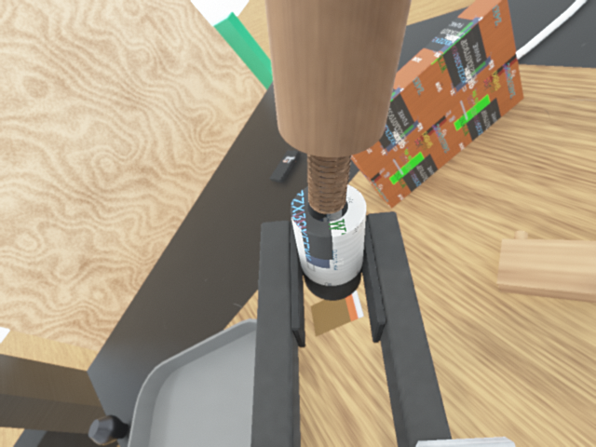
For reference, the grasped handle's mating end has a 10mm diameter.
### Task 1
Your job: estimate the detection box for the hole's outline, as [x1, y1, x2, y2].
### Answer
[307, 191, 348, 221]
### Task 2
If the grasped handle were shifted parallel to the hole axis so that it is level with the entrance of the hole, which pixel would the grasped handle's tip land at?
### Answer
(327, 208)
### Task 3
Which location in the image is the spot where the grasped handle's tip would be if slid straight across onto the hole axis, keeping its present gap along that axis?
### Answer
(327, 197)
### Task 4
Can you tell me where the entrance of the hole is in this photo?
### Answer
(327, 206)
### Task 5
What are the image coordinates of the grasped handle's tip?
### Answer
(327, 200)
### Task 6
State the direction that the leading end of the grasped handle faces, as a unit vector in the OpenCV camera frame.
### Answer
[0.02, 0.59, 0.81]
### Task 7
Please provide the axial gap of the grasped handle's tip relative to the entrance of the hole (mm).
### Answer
3.4 mm
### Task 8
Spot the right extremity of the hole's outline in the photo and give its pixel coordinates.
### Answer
(348, 204)
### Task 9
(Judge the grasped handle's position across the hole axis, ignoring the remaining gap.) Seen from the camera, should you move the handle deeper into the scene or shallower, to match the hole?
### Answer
Deeper
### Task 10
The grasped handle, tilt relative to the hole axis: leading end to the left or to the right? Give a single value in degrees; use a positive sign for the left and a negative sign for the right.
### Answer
4
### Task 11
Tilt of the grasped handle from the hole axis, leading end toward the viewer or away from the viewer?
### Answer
away
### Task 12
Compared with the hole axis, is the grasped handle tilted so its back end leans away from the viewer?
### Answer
no
